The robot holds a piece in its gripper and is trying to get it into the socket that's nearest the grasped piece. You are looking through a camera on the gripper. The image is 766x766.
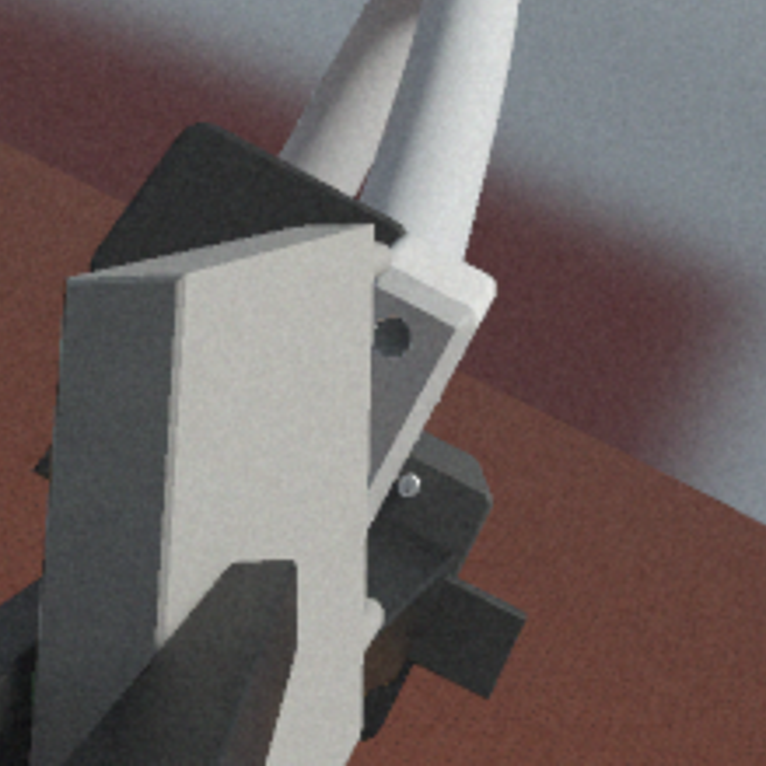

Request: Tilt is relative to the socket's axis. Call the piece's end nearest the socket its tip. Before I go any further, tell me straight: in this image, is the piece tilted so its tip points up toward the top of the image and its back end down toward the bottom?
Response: No
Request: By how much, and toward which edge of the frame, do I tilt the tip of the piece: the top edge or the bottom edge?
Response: 9° toward the top edge
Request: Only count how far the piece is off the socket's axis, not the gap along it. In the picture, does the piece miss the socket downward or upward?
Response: It misses upward in the picture.
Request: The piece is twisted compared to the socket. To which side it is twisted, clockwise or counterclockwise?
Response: Counterclockwise
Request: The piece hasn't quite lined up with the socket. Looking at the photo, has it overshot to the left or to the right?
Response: It has overshot to the right.
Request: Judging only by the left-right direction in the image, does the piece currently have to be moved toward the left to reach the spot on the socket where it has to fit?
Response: Yes
